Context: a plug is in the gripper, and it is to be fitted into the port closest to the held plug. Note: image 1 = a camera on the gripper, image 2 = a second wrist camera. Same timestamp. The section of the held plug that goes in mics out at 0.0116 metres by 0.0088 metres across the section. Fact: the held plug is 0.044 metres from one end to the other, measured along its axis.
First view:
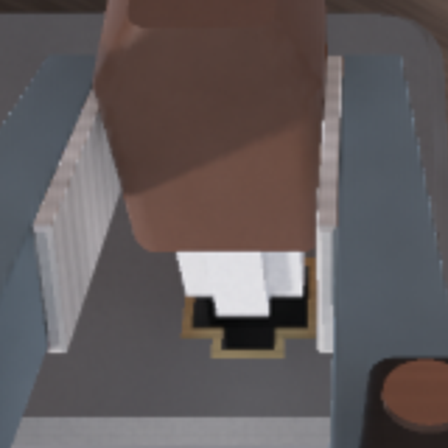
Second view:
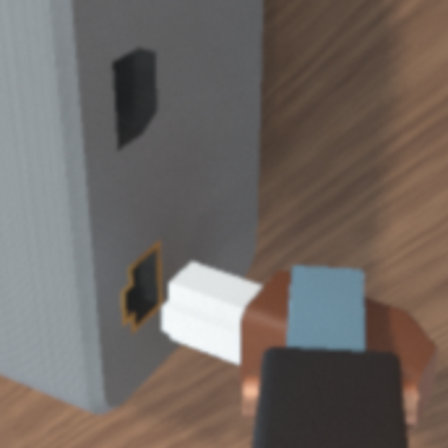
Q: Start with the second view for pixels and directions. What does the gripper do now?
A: It's lined up and straight, so push it straight in.
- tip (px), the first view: (247, 265)
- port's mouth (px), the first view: (251, 297)
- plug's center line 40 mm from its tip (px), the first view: (209, 13)
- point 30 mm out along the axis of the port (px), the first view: (227, 137)
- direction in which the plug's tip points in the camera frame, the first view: [0.00, 0.69, 0.73]
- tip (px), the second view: (180, 299)
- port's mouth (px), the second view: (145, 287)
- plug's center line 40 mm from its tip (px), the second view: (403, 380)
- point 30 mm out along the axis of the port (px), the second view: (304, 344)
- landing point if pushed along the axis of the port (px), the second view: (145, 287)
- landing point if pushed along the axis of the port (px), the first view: (251, 297)
